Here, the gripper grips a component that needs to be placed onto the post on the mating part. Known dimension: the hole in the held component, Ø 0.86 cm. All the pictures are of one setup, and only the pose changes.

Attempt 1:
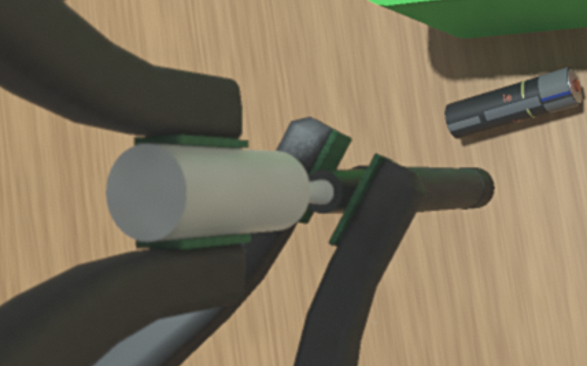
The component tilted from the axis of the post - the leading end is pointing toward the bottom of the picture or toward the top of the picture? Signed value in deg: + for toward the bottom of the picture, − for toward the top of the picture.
0
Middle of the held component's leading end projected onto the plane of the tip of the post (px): (291, 190)

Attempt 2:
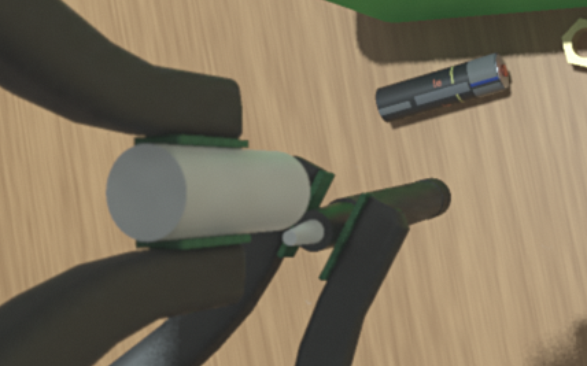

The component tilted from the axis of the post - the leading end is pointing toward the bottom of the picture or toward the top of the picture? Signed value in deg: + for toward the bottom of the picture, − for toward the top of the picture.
+4
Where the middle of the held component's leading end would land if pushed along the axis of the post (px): (303, 186)

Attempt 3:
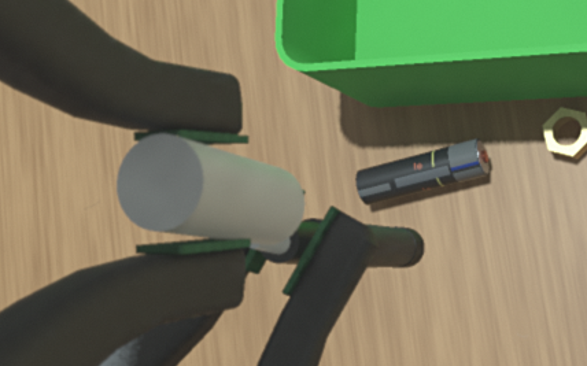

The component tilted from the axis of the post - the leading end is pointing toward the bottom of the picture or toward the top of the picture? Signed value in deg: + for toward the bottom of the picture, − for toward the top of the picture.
+2
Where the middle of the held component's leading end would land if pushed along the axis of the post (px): (284, 207)

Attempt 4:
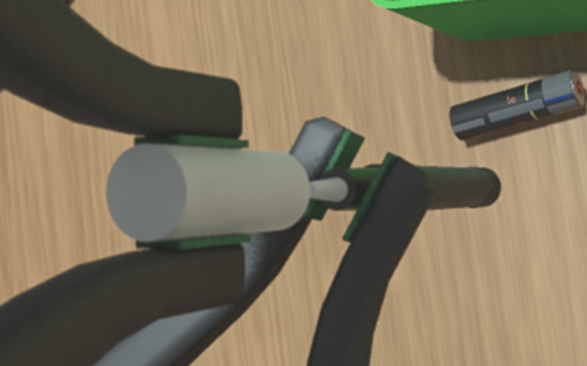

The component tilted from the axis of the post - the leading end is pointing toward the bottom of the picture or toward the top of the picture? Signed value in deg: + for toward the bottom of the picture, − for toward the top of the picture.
0
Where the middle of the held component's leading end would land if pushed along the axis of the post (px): (308, 190)

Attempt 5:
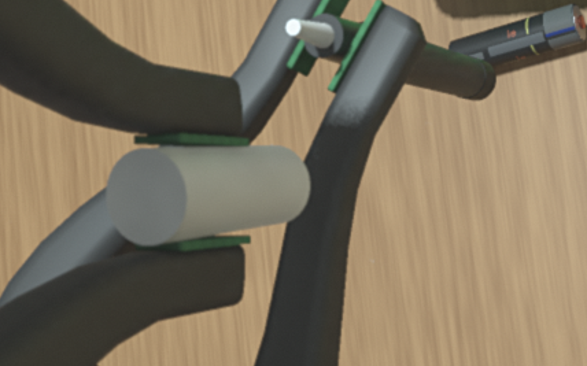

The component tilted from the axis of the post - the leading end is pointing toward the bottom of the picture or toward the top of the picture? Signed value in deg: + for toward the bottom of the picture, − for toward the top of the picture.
-2
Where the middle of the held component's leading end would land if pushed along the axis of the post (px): (291, 184)

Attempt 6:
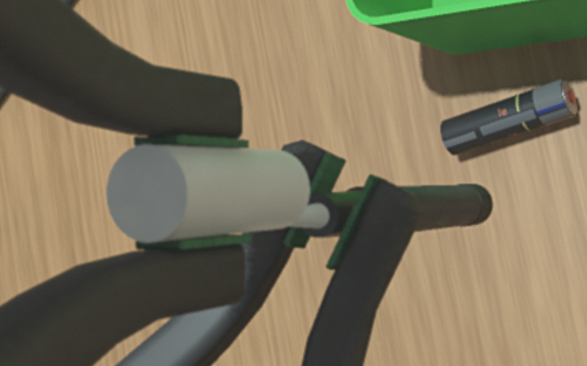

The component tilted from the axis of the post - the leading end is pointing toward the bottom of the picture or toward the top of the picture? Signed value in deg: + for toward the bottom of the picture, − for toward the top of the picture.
0
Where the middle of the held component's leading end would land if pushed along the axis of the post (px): (284, 189)

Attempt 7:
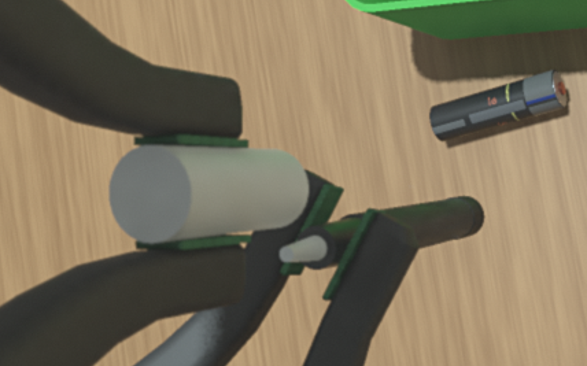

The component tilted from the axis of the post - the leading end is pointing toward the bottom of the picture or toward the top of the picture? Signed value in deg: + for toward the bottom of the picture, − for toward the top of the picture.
+1
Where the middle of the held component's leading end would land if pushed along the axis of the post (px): (284, 187)
